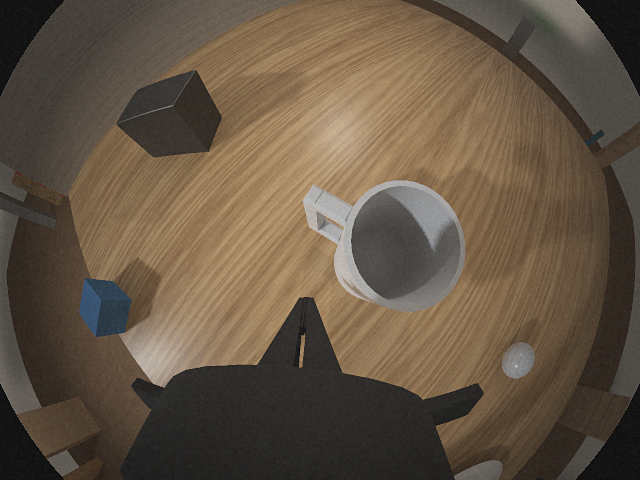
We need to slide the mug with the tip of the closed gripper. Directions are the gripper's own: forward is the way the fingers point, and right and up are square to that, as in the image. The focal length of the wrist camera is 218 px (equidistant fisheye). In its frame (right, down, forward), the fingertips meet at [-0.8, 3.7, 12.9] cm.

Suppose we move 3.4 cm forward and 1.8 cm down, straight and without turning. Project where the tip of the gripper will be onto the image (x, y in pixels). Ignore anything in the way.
[310, 297]

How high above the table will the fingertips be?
2.3 cm

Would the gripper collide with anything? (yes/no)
no

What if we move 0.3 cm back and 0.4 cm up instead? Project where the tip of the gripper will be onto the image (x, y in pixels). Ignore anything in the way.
[306, 297]

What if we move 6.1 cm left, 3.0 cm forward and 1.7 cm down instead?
[235, 297]

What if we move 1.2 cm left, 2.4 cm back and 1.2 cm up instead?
[277, 306]
